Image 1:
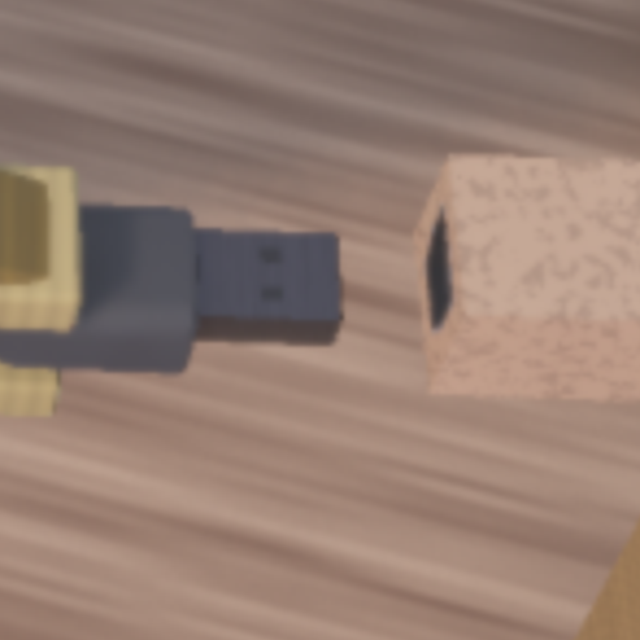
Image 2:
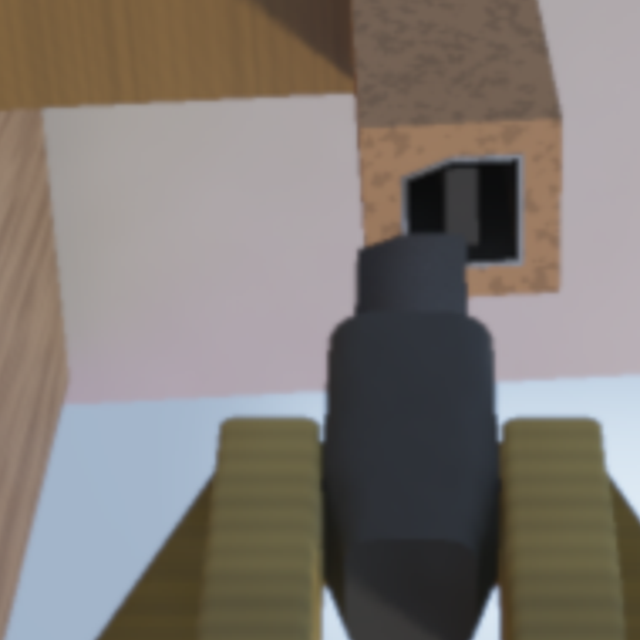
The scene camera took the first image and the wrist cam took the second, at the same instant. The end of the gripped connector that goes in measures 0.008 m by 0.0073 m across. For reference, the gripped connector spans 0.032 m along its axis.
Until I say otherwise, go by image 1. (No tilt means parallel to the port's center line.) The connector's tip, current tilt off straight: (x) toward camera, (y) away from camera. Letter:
x
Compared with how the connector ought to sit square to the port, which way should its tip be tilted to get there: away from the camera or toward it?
Away from the camera
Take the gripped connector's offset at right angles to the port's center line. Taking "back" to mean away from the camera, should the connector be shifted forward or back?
forward
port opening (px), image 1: [439, 274]
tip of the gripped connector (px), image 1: [335, 296]
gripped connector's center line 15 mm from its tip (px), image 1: [153, 289]
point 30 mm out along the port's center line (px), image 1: [75, 261]
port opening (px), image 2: [462, 213]
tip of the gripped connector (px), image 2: [410, 282]
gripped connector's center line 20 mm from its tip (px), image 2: [410, 464]
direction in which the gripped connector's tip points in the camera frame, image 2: [0.00, -0.56, 0.83]
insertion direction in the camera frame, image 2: [-0.05, -0.59, 0.81]
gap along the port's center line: 8 mm
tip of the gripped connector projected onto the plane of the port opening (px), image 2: [405, 218]
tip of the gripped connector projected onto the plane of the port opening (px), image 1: [429, 300]
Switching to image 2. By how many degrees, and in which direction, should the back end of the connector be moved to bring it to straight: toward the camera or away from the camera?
2°, away from the camera
